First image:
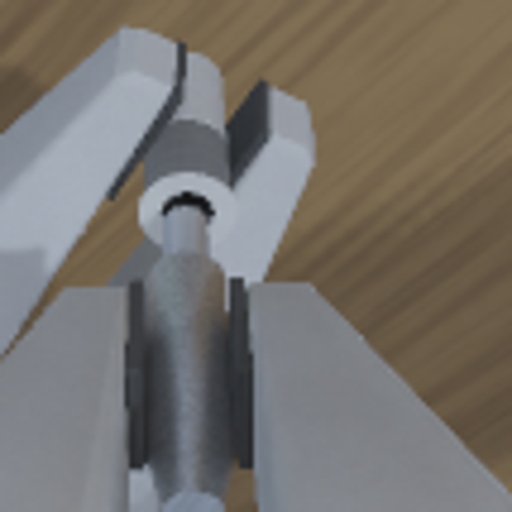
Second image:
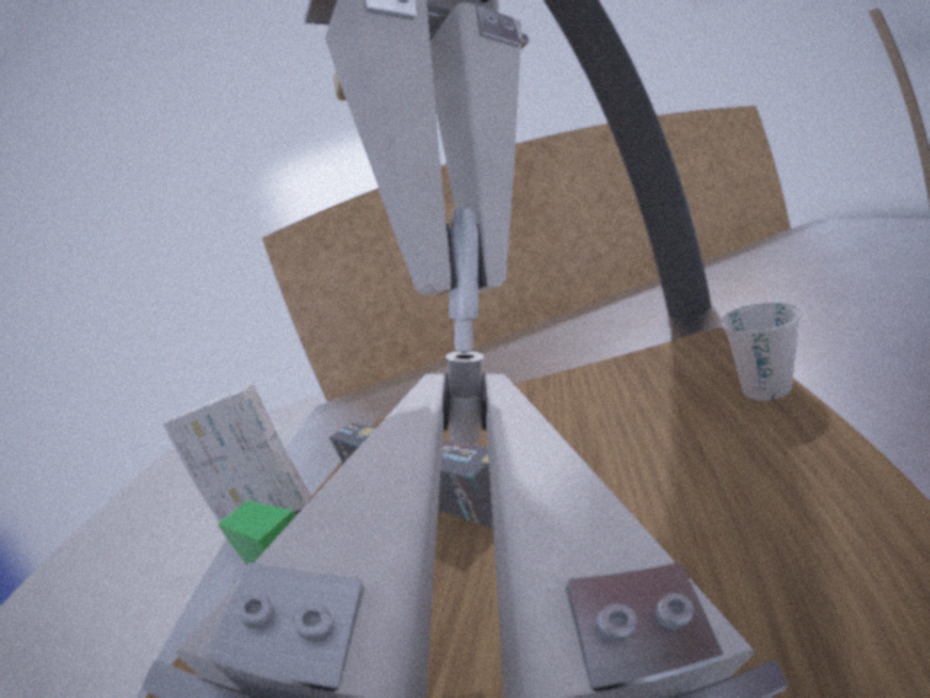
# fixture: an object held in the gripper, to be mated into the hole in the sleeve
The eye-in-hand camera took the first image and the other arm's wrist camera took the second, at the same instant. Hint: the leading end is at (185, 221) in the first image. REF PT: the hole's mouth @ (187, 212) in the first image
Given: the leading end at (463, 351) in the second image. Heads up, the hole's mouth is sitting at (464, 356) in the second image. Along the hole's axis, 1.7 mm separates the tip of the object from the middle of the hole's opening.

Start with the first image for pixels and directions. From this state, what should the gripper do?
It's lined up and straight, so guide it straight in.
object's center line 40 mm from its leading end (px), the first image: (192, 482)
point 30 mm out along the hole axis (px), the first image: (193, 396)
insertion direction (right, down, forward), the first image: [-0.02, -0.61, 0.79]
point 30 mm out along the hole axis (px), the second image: (464, 259)
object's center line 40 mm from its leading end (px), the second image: (463, 221)
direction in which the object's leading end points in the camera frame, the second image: [0.00, 0.97, 0.24]
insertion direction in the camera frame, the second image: [0.00, 0.97, 0.25]
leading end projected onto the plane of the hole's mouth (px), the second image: (463, 356)
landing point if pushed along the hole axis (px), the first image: (184, 212)
